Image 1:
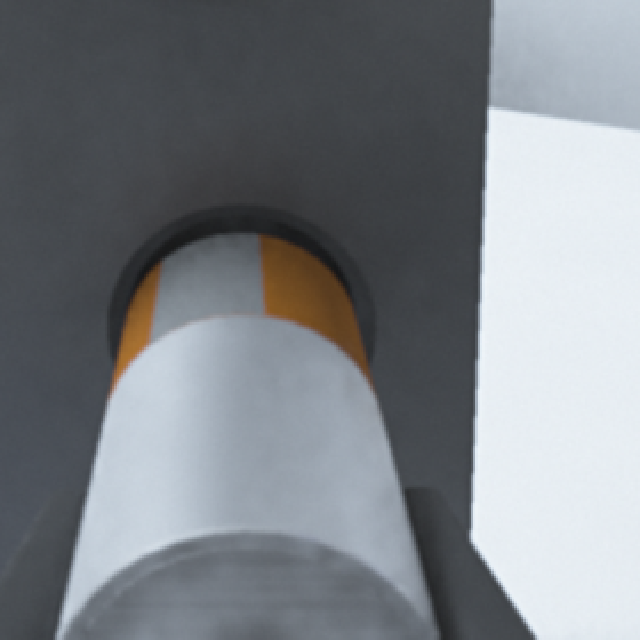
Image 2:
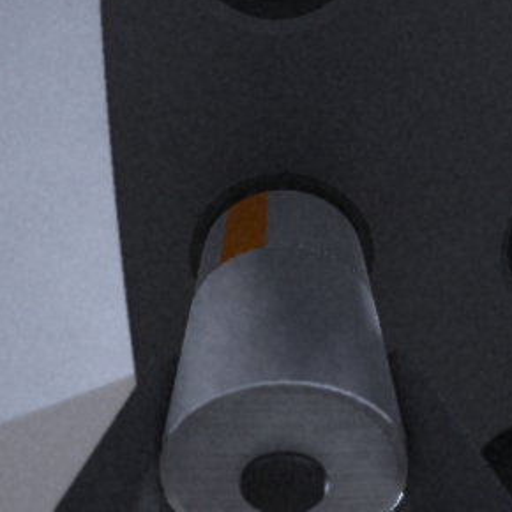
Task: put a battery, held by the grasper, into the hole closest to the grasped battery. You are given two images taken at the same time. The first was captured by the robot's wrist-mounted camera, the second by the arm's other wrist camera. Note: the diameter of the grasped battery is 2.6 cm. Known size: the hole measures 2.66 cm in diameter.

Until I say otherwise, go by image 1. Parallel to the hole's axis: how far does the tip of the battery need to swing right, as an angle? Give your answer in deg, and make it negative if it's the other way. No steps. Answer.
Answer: 0.0
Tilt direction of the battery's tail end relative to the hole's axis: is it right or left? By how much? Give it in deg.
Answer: 0.0°
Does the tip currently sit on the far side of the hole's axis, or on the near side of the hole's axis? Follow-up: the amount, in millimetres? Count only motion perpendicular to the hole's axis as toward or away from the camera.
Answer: 0.3 mm to the far side
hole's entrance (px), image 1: (241, 331)
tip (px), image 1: (240, 341)
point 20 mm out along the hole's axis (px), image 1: (243, 428)
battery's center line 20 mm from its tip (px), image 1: (242, 442)
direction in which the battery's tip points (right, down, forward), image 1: [0.03, -0.23, 0.97]
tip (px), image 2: (282, 263)
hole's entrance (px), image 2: (281, 259)
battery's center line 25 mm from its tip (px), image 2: (283, 348)
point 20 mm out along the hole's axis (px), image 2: (282, 323)
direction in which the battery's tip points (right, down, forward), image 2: [0.03, -0.23, 0.97]
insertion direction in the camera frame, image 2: [0.03, -0.23, 0.97]
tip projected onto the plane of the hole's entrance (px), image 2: (282, 257)
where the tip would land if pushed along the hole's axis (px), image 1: (240, 333)
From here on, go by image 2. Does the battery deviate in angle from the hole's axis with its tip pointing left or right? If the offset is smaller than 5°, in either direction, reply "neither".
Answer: neither
